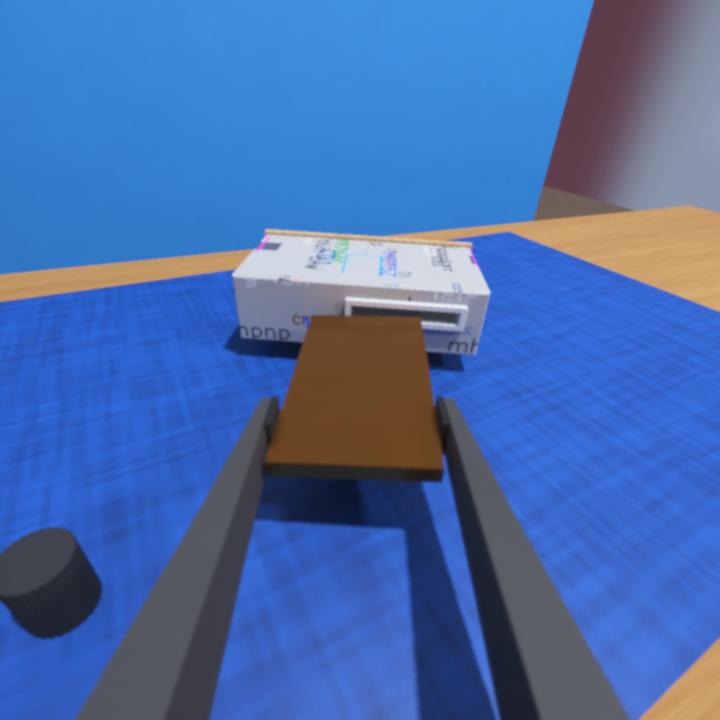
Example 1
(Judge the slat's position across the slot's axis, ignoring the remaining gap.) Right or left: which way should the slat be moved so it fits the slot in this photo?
right
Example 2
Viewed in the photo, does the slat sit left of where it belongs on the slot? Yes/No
Yes
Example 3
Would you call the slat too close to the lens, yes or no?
No
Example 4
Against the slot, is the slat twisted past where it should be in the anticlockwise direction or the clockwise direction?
anticlockwise
